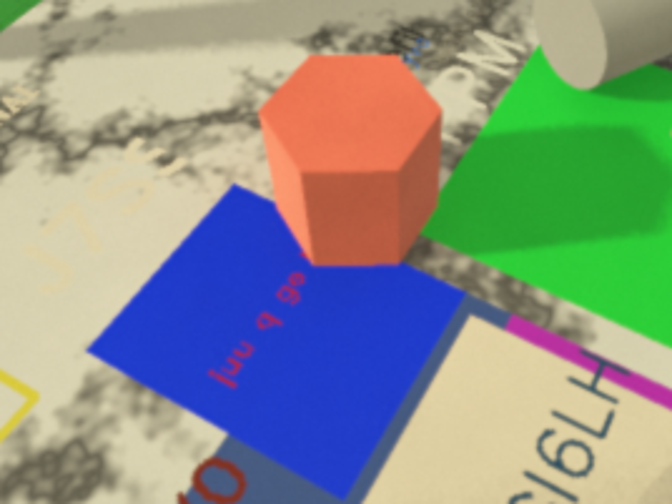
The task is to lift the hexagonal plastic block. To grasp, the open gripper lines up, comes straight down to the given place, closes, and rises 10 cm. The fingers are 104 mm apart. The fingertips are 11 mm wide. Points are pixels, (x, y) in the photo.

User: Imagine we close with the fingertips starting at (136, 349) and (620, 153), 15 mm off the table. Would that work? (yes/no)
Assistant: no
